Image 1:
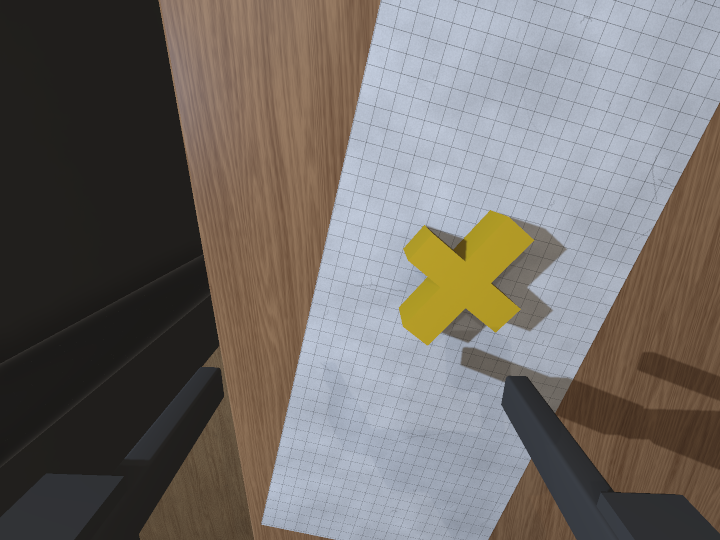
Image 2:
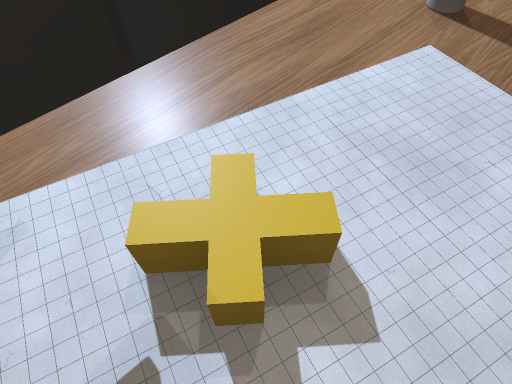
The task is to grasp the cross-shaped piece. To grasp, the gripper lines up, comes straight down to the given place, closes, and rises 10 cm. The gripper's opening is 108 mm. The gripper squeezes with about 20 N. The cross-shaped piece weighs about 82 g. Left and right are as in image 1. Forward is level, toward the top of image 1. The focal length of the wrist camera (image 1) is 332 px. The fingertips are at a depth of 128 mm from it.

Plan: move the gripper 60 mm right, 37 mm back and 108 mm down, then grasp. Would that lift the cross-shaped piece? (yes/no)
no

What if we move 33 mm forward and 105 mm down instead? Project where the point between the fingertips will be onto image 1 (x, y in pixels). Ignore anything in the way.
(364, 242)

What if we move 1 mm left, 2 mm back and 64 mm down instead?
(362, 319)

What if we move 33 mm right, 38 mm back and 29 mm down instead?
(427, 414)

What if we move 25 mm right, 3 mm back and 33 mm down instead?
(414, 348)

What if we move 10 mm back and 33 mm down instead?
(363, 362)

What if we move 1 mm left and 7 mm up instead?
(360, 399)

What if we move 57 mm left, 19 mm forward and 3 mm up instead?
(204, 346)

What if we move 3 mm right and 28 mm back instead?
(368, 444)
